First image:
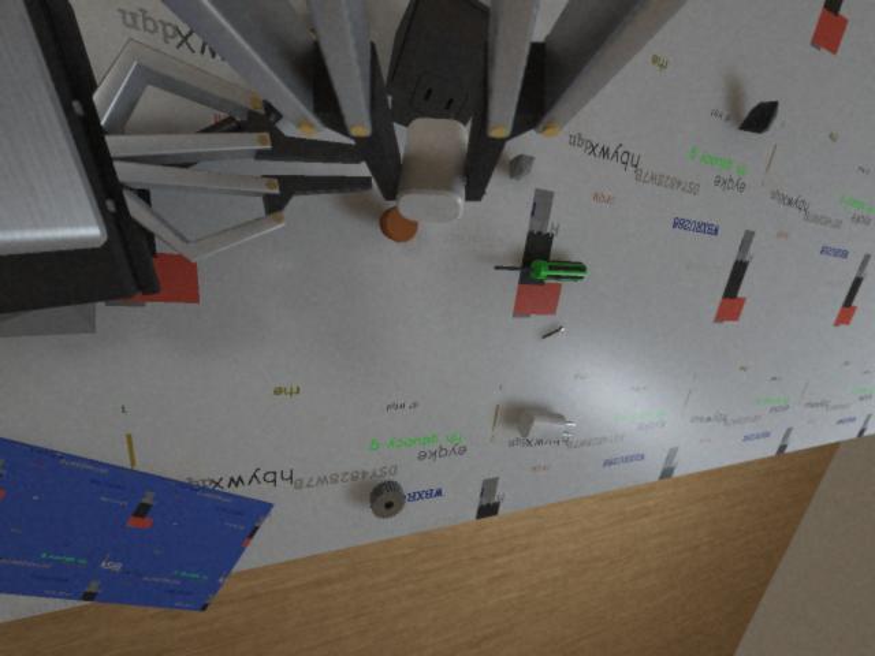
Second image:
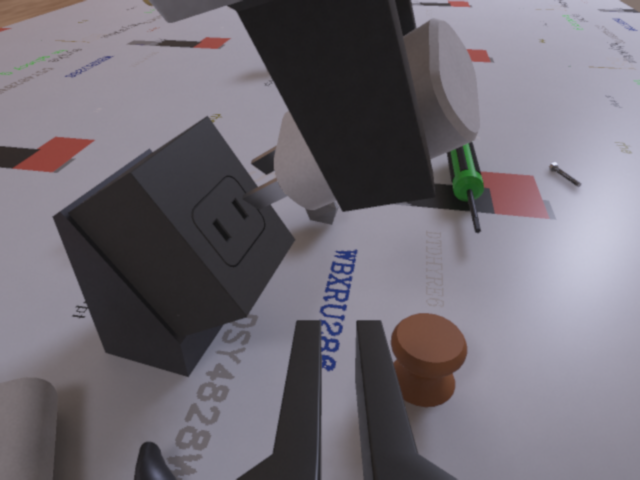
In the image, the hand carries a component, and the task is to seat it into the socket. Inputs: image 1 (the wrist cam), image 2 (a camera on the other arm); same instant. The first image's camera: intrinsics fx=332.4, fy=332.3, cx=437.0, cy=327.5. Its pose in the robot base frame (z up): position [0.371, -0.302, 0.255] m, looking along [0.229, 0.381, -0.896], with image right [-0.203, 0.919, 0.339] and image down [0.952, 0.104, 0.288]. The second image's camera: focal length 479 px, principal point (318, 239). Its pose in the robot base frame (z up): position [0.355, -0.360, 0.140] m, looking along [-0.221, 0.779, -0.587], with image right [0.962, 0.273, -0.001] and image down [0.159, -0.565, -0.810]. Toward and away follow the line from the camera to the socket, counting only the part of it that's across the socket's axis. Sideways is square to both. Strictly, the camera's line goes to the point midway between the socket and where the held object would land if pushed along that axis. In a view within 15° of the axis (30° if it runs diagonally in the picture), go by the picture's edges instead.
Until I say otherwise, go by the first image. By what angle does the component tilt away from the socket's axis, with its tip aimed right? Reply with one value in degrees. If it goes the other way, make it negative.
+4

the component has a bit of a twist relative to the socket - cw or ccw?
ccw

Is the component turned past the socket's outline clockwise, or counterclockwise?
counterclockwise

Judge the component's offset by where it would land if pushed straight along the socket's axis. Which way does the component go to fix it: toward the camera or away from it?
Away from the camera, 7.3 mm.

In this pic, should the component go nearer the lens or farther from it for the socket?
Farther

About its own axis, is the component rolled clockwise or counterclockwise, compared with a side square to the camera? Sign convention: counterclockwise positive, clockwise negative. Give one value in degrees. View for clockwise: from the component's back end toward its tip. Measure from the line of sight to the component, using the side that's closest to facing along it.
+6

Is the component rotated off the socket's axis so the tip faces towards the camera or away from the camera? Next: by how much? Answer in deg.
away, 4°

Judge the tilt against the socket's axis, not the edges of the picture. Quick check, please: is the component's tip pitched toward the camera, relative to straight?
No
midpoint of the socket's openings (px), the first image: (438, 100)
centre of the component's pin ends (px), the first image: (440, 110)
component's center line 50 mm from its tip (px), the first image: (432, 183)
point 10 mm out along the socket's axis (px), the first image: (438, 113)
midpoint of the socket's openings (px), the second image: (231, 219)
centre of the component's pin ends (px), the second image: (254, 185)
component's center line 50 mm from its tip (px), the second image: (399, 107)
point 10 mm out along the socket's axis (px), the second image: (254, 209)
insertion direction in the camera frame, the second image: [-0.79, 0.30, 0.54]
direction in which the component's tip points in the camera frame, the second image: [-0.73, 0.28, 0.62]
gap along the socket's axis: 17.1 mm
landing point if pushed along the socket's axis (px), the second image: (214, 205)
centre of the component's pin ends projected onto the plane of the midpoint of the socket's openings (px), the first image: (440, 86)

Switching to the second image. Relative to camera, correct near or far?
Far
